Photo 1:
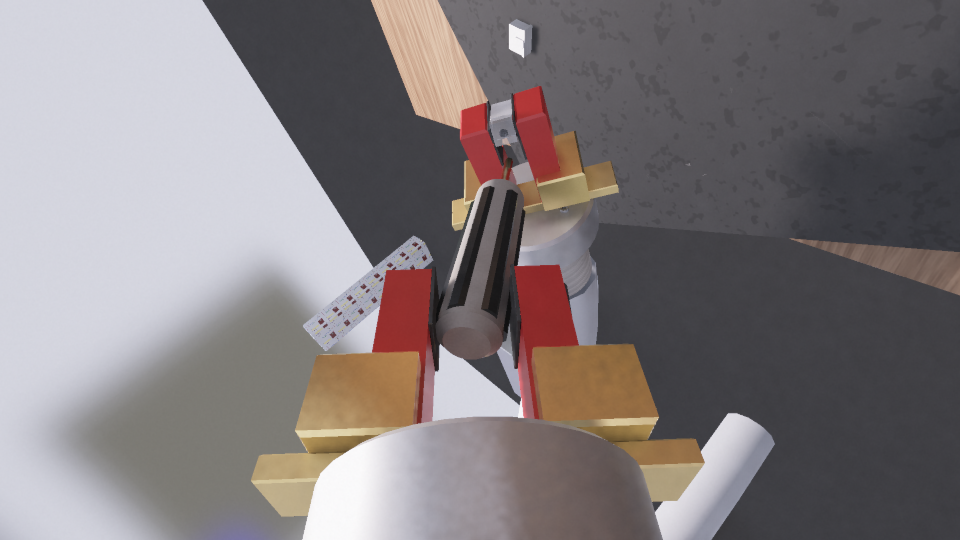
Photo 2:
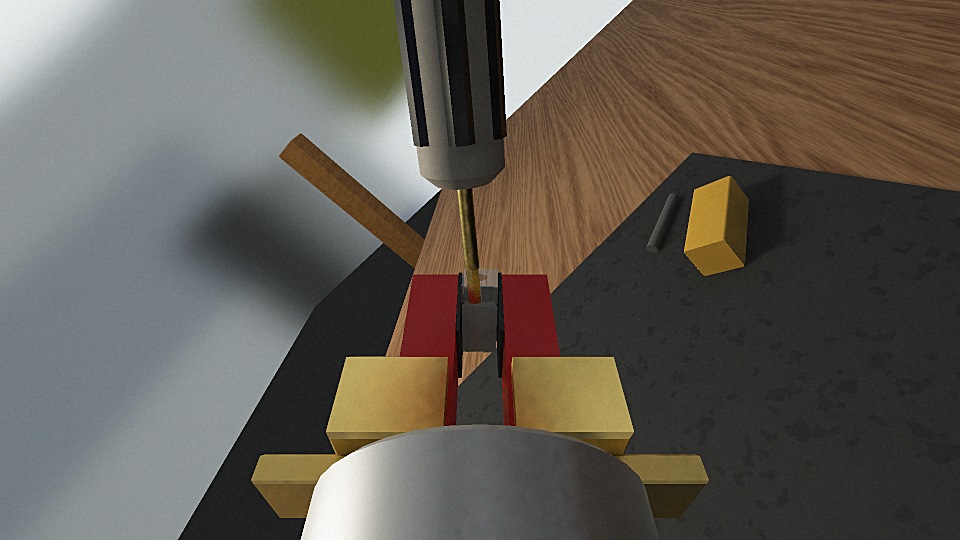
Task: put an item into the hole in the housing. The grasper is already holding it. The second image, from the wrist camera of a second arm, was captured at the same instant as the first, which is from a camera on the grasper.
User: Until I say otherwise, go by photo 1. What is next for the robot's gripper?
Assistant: Tilt the item's rear end 6 degrees right, pivoting on its tip. Shift the item 2.9 mm left and 13.2 mm towards the camera. Then push it straight in.

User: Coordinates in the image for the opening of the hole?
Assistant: (503, 133)

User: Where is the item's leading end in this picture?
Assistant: (509, 160)

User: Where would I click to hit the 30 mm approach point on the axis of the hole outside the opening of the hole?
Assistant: (502, 166)

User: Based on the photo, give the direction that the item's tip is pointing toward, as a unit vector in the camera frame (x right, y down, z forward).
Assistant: [0.16, -0.64, 0.75]

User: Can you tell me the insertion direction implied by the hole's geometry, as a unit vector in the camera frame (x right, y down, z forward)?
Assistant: [0.06, -0.66, 0.75]

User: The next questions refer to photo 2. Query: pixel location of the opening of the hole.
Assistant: (480, 277)

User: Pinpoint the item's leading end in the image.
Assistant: (475, 301)

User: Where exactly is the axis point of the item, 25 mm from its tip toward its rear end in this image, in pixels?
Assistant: (466, 211)

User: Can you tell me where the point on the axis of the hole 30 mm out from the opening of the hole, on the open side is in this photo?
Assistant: (481, 176)

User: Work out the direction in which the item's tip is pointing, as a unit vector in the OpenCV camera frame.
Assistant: [0.08, 0.90, 0.43]

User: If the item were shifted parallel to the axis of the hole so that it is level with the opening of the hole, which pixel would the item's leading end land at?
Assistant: (475, 302)

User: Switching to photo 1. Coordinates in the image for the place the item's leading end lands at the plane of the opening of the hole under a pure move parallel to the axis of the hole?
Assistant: (509, 160)
